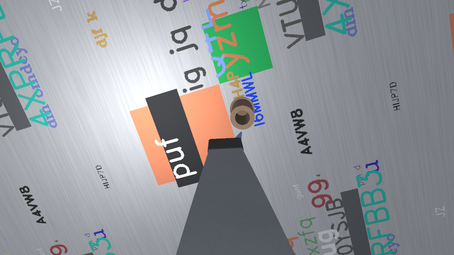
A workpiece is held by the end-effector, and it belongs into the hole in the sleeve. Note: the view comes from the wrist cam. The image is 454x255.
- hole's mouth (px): (242, 117)
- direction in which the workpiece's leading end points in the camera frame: [0.15, -0.19, 0.97]
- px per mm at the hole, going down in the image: 1.1
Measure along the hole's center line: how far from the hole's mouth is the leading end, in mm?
Unclear when looking along the axis: about 34 to 60 mm. A look from the side would settle it.
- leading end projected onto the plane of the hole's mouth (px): (240, 121)
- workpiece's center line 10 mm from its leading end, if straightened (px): (241, 136)
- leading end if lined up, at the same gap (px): (242, 128)
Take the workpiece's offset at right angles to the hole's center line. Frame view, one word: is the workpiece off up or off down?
down
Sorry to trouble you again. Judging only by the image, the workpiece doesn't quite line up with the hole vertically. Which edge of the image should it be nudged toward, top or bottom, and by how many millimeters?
Top, 3.6 mm
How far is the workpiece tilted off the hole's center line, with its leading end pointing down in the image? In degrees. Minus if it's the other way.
3.1
